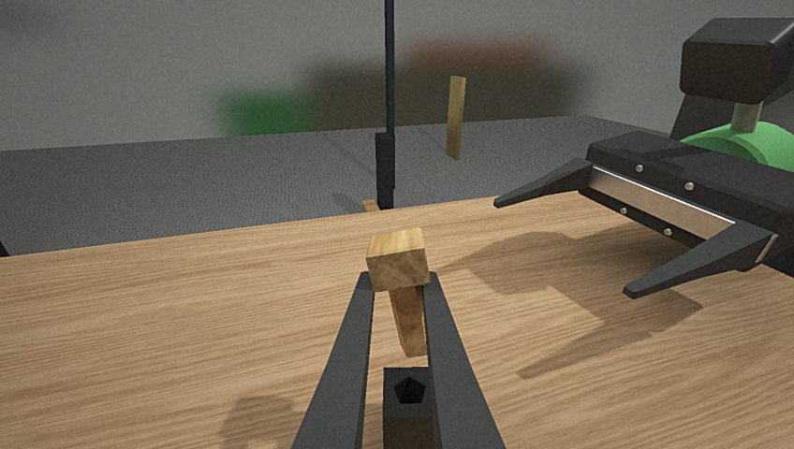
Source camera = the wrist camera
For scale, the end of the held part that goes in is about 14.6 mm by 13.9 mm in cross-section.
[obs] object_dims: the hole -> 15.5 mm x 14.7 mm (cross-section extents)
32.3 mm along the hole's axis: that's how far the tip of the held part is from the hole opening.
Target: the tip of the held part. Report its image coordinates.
(417, 348)
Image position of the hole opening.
(409, 390)
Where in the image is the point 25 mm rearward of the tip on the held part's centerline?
(406, 297)
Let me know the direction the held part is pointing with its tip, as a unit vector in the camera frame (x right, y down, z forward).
[0.19, 0.94, 0.30]
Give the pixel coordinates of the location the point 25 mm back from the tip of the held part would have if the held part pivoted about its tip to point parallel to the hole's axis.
(419, 302)
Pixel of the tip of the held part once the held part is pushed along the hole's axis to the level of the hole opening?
(415, 396)
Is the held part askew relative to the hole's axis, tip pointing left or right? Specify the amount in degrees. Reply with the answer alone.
12 degrees right
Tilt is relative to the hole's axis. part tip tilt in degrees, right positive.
12
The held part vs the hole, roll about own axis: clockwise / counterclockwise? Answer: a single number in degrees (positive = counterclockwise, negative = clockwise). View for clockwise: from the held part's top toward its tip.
-1
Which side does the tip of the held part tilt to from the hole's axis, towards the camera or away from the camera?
towards
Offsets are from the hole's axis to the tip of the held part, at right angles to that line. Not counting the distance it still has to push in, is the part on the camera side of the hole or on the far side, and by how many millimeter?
On the camera side, 3.3 mm.
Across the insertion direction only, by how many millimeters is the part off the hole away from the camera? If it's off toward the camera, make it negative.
-3.3 mm
